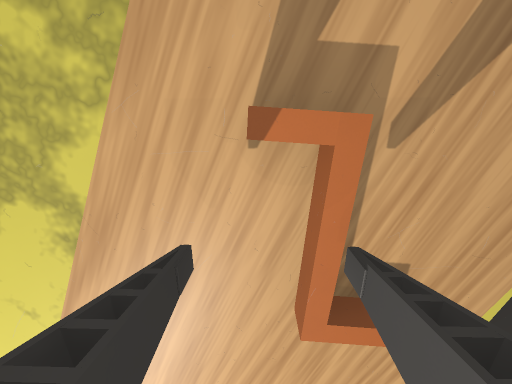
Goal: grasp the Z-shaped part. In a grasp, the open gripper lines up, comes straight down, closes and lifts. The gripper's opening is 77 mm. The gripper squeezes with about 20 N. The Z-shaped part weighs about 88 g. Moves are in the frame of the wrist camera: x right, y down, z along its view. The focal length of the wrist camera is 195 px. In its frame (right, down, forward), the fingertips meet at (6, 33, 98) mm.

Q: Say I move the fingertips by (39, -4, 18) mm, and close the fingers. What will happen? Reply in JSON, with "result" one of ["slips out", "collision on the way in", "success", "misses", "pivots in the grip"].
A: {"result": "success"}

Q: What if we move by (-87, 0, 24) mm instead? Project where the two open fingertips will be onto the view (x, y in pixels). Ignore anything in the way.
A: (67, 244) and (187, 246)

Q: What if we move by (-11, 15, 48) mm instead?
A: (198, 255) and (300, 257)

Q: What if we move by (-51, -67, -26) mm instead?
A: (36, 102) and (239, 101)

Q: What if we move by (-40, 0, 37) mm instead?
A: (152, 239) and (262, 240)
